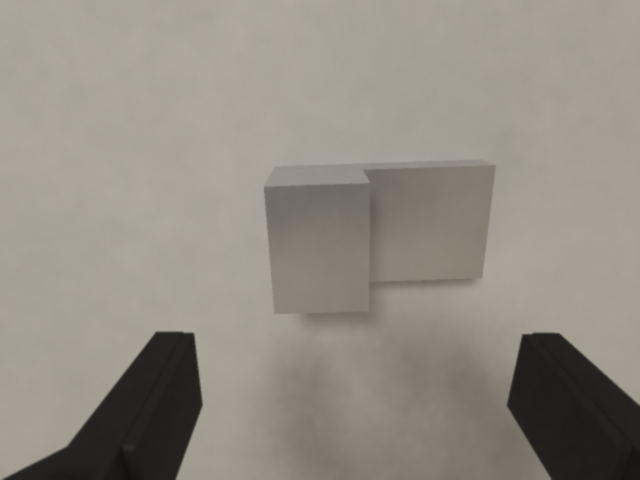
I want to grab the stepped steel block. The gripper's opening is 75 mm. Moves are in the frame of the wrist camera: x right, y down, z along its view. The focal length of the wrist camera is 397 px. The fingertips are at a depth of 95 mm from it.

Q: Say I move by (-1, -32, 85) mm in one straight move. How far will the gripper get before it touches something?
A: About 77 mm

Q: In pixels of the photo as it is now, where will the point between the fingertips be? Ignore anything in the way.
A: (337, 238)

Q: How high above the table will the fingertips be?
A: 0 mm
